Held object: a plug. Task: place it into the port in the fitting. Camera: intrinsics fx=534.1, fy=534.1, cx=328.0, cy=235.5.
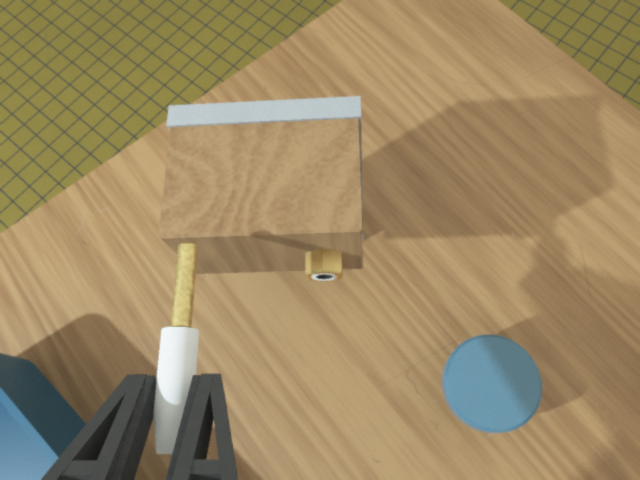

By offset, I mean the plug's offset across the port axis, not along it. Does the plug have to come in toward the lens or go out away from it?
out
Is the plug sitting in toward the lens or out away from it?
in
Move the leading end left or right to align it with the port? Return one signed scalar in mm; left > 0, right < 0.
-31
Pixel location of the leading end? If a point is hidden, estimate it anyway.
(188,243)
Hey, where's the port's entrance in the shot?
(324,276)
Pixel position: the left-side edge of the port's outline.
(315,276)
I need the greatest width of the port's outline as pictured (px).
17
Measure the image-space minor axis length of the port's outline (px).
5
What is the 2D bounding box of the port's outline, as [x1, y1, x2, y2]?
[315, 274, 332, 279]
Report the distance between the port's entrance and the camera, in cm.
13.5 cm
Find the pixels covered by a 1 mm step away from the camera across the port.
1.2
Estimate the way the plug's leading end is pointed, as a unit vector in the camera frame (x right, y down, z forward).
[-0.01, -0.93, 0.36]
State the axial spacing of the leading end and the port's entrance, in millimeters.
0
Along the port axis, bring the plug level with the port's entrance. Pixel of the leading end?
(188,243)
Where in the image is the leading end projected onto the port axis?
(324,277)
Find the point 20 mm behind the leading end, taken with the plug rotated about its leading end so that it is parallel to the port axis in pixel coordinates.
(179,340)
